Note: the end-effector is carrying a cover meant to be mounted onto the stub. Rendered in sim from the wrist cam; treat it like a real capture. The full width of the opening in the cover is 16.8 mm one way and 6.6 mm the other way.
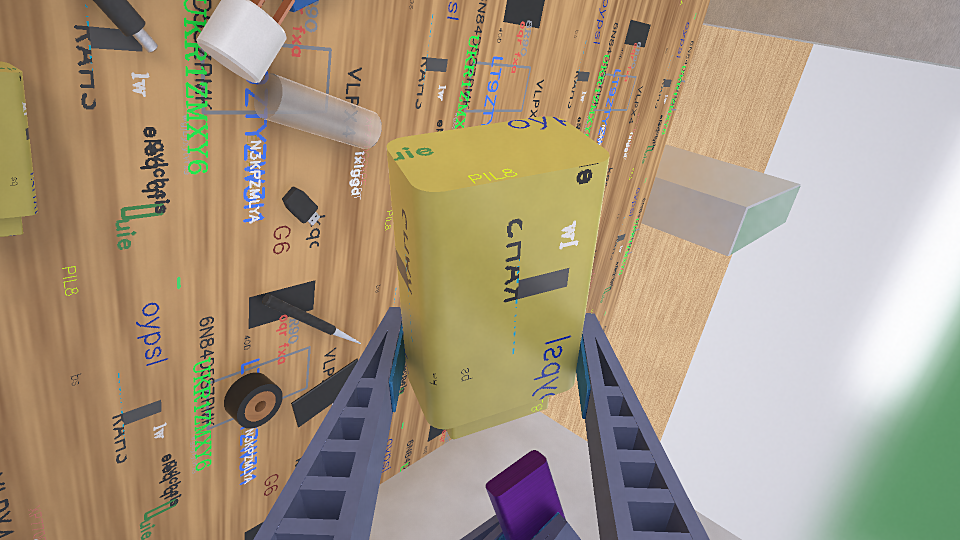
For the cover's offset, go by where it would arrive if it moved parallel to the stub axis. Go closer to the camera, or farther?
Closer.

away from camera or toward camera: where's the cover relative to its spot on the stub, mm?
away from camera, 3 mm

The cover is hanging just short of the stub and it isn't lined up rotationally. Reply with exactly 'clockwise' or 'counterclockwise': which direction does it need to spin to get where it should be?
counterclockwise

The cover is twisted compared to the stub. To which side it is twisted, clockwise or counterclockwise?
Clockwise

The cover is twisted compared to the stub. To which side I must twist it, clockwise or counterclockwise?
Counterclockwise

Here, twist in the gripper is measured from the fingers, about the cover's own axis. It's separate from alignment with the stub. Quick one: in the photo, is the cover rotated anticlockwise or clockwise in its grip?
It's rotated anticlockwise in its grip.

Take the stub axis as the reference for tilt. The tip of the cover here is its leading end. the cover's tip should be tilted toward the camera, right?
yes

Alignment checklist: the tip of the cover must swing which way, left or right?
right

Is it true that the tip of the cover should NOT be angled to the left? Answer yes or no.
yes

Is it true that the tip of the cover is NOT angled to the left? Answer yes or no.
no
